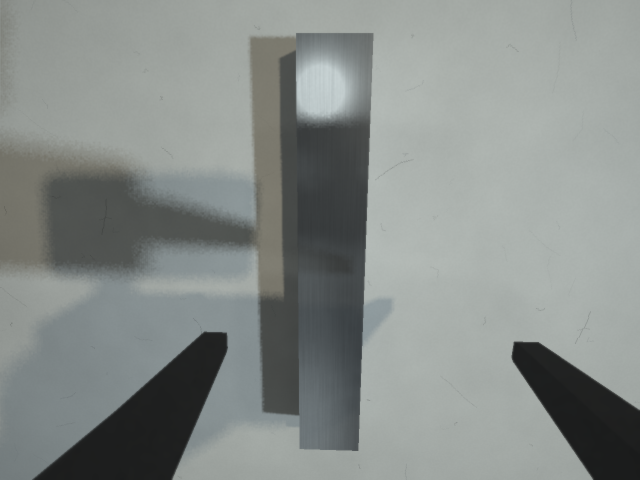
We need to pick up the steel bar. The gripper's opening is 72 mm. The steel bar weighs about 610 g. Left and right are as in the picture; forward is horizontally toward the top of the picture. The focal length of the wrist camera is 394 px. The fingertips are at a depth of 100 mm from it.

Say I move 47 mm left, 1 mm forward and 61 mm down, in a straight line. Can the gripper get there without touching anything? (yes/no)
no

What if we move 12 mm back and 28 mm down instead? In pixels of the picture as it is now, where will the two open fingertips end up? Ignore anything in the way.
[251, 332] and [470, 339]

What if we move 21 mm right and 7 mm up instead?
[309, 356] and [619, 366]
